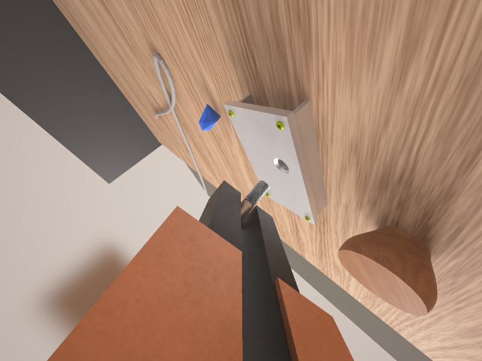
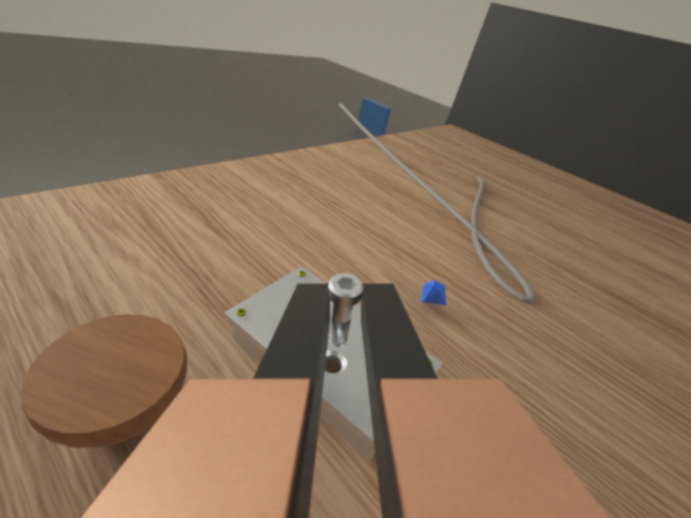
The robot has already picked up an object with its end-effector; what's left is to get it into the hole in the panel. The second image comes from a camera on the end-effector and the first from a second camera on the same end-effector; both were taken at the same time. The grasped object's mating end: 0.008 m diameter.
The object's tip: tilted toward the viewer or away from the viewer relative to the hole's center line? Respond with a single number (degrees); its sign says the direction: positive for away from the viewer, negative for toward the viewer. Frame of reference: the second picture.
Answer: 3
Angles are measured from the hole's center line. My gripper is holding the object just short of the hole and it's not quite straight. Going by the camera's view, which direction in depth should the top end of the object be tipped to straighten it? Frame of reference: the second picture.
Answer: Away from the camera
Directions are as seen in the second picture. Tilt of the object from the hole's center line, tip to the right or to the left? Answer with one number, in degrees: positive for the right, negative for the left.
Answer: 5
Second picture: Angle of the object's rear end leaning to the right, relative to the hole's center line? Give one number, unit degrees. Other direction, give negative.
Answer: -5
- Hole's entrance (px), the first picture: (281,166)
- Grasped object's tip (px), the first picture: (264,183)
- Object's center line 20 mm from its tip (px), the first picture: (244,208)
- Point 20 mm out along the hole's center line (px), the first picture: (259,186)
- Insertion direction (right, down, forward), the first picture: [0.71, -0.65, 0.27]
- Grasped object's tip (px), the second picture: (338,339)
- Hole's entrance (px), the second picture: (332,362)
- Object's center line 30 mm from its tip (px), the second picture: (345,289)
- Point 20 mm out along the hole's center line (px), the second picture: (341,334)
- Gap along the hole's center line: 16.5 mm
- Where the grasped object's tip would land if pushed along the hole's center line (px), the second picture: (331,362)
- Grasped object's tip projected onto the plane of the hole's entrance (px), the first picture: (282,167)
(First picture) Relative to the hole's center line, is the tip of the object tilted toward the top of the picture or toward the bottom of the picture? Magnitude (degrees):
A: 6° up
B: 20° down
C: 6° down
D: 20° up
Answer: A
